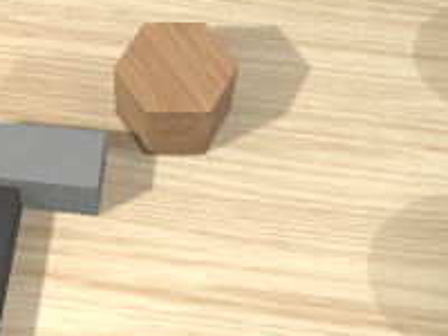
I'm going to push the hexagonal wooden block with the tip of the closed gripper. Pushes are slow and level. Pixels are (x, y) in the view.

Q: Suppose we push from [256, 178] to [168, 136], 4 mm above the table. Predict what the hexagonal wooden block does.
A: It slides, and turns clockwise by about 35° (seen from above).
